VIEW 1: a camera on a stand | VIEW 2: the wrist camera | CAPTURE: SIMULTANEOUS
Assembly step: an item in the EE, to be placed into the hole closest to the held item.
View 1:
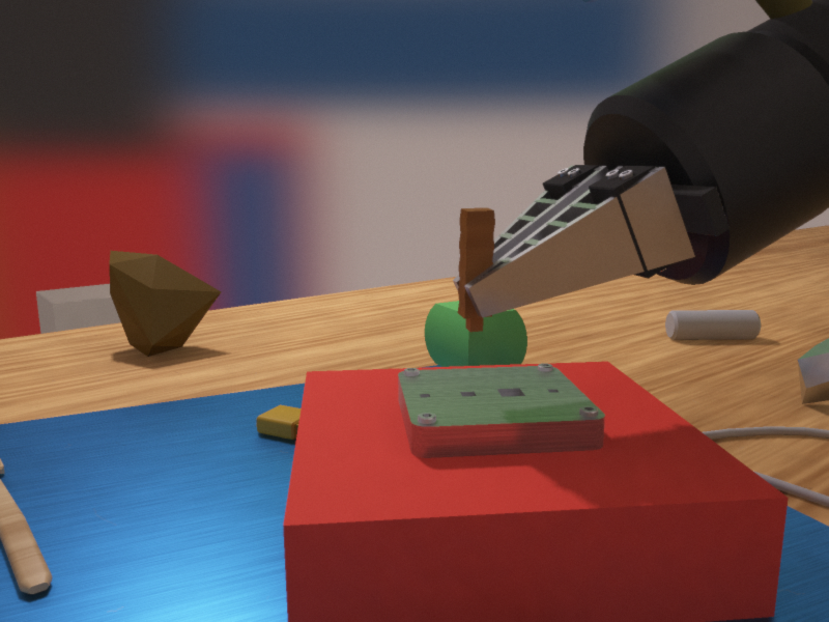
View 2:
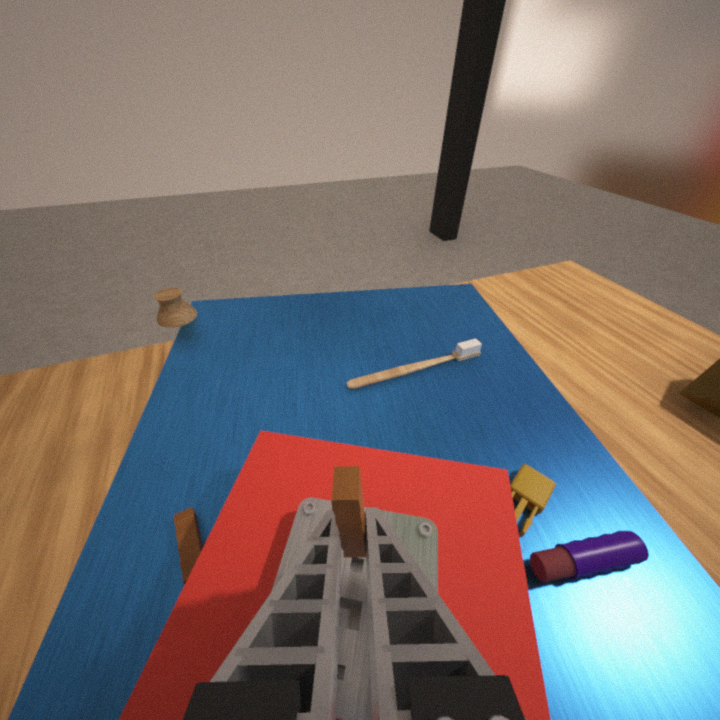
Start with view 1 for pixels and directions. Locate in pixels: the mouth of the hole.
[468, 394]
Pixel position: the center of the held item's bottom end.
[474, 329]
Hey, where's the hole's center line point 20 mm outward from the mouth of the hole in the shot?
[468, 342]
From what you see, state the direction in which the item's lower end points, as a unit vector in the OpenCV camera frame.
[0.00, 0.96, 0.28]
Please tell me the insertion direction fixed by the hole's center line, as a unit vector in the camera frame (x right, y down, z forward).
[0.00, 0.98, 0.21]
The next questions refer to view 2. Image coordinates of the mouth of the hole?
[356, 564]
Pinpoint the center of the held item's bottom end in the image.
[356, 547]
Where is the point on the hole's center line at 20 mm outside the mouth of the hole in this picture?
[357, 546]
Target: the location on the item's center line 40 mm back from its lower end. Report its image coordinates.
[347, 490]
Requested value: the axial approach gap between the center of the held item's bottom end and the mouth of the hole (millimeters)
24.8 mm
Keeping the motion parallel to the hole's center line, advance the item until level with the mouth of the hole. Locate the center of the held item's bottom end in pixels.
[356, 570]
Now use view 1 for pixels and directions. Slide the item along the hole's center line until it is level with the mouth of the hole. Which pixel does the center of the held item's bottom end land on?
[473, 393]
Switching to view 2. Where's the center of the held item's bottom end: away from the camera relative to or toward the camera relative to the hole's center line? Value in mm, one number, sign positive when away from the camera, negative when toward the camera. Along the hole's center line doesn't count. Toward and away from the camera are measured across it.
-1.9
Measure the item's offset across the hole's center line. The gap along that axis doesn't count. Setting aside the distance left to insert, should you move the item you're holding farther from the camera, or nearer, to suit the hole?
Farther
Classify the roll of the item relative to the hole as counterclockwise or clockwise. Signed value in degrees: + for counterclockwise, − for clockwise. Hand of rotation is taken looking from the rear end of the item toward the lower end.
9
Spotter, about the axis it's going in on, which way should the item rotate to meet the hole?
Clockwise
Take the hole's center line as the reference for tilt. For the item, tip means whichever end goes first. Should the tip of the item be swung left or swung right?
It should be swung left.
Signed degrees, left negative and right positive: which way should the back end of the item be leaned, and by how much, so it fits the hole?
+4°
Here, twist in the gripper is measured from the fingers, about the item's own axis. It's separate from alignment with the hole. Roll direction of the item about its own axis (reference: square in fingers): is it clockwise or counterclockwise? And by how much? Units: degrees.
clockwise, 2 degrees
